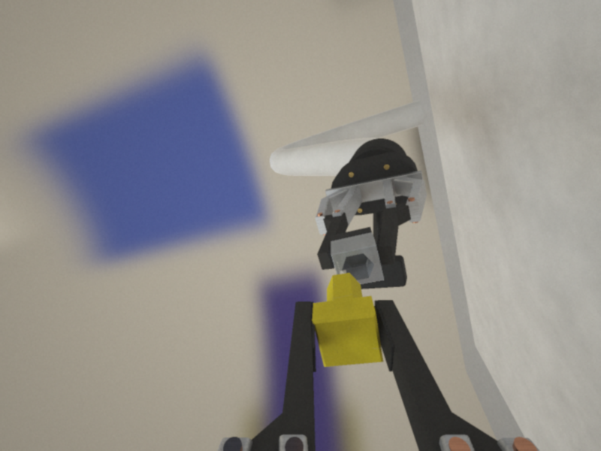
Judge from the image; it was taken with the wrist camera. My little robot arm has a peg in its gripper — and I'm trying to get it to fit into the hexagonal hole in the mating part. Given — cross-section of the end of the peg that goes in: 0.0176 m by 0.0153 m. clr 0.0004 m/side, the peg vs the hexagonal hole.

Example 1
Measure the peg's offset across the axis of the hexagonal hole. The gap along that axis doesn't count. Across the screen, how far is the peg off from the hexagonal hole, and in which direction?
8.8 mm to the left

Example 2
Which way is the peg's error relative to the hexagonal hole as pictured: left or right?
Left

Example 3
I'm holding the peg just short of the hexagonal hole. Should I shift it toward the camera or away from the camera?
I should shift it toward the camera.

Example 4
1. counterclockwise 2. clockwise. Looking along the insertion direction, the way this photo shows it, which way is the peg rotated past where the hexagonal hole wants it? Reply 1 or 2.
2
